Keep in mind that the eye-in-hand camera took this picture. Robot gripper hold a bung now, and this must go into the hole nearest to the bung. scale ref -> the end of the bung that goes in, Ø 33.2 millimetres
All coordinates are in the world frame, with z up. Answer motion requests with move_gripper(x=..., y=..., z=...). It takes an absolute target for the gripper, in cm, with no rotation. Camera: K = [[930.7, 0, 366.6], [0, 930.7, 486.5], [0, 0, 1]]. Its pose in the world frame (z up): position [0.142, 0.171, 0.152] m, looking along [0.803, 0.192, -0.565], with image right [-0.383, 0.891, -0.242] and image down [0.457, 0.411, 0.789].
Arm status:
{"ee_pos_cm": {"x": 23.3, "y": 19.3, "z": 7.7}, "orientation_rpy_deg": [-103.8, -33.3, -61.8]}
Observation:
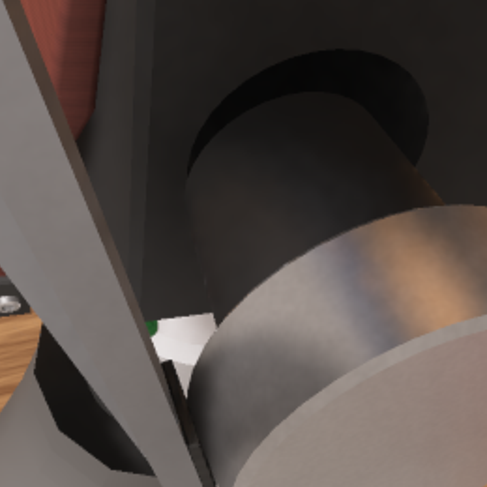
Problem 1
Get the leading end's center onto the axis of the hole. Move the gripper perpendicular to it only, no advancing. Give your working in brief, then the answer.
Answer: Now at {"x": 23.3, "y": 19.3, "z": 7.7}
Move by {"x": -0.1, "y": 0.4, "z": -0.3}
x: 23.3 - 0.1 = 23.2
y: 19.3 + 0.4 = 19.7
z: 7.7 - 0.3 = 7.4
So: move_gripper(x=23.2, y=19.7, z=7.4)

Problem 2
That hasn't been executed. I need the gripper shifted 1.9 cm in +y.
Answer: move_gripper(x=23.3, y=21.2, z=7.7)
